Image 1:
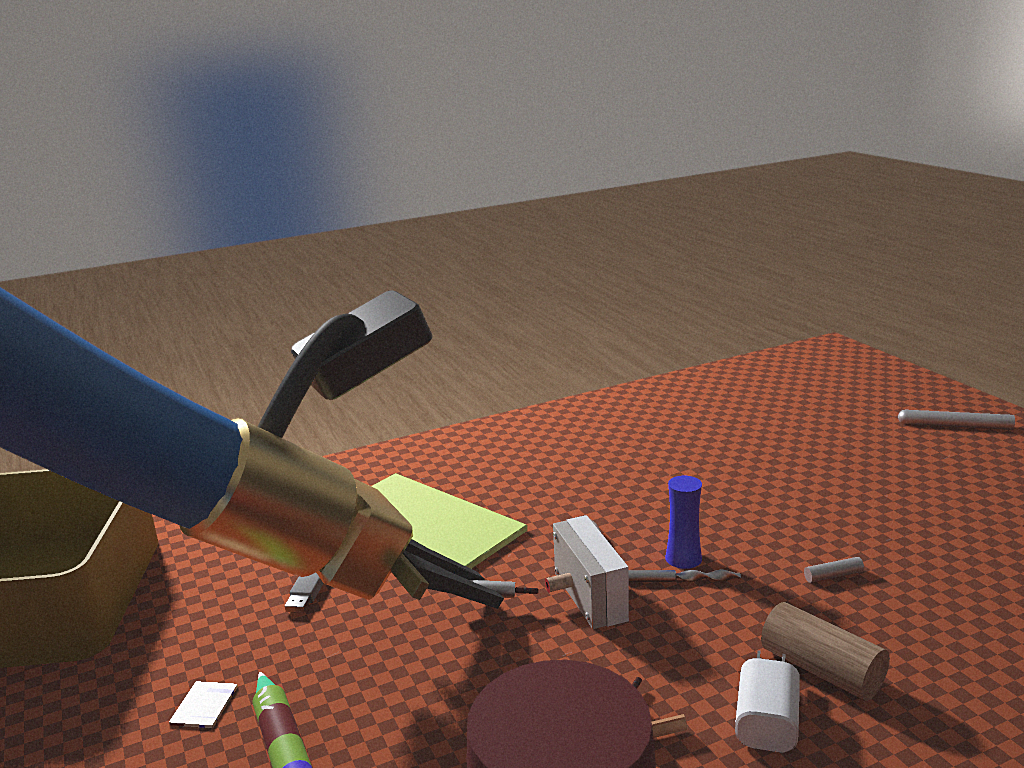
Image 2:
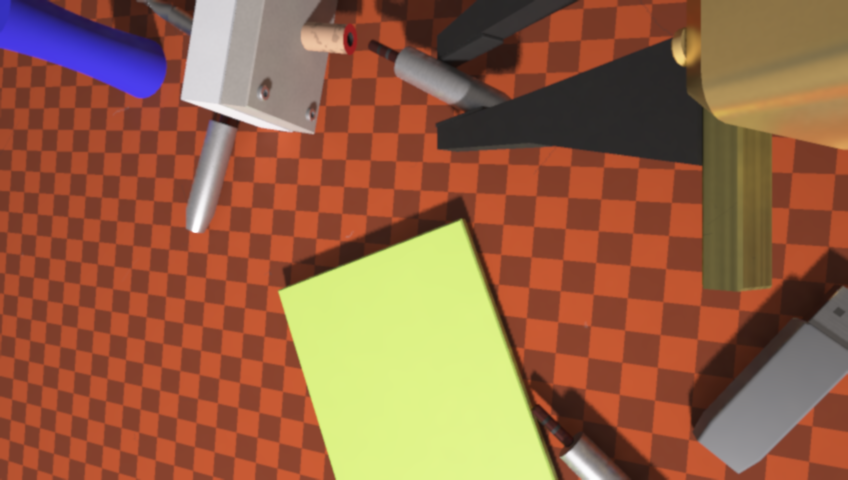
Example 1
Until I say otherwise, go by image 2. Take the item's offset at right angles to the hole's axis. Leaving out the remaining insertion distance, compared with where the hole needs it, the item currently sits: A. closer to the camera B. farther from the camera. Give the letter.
B
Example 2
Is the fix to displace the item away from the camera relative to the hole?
No
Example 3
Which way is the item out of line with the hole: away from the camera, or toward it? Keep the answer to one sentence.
It is out of line away from the camera.
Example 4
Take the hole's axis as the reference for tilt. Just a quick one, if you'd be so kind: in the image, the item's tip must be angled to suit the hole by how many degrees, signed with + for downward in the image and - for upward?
+17°
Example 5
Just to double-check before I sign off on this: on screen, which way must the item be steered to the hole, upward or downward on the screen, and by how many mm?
Upward, 0.9 mm
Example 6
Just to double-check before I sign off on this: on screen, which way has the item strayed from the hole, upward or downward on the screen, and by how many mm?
Downward, 0.9 mm
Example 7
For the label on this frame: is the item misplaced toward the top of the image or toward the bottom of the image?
Bottom
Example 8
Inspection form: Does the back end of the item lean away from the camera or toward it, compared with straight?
The back end leans 11° toward the camera.
